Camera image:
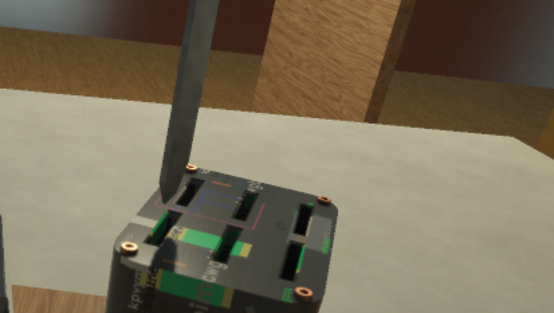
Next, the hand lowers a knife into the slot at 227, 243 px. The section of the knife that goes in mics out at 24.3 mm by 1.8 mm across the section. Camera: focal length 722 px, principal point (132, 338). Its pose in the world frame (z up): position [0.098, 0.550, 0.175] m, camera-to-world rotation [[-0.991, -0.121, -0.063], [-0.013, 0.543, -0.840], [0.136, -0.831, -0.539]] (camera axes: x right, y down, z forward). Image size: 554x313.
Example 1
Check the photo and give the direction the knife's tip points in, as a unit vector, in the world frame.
[0.01, 0.02, -1.00]
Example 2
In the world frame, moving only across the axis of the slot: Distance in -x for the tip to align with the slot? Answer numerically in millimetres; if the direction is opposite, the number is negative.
18.2
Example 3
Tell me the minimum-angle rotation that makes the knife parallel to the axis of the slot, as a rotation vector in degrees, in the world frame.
[-1, 0, 0]
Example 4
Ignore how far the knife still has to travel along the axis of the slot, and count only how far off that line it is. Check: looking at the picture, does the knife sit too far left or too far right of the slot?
Too far left
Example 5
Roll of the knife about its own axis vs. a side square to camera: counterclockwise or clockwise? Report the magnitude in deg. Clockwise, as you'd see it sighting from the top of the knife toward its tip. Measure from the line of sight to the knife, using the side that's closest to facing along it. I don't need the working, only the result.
Clockwise, 14 degrees
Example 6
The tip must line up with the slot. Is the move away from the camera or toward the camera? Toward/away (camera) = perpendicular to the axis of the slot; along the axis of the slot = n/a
Toward
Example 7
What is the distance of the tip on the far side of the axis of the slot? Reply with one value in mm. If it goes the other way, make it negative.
3.7
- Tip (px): (169, 197)
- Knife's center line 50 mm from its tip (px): (203, 12)
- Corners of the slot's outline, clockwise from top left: (228, 225), (241, 228), (225, 263), (211, 259)
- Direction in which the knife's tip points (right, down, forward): [-0.14, 0.84, 0.52]
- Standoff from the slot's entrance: 9.0 mm
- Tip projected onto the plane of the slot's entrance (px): (164, 226)
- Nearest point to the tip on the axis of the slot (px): (233, 214)
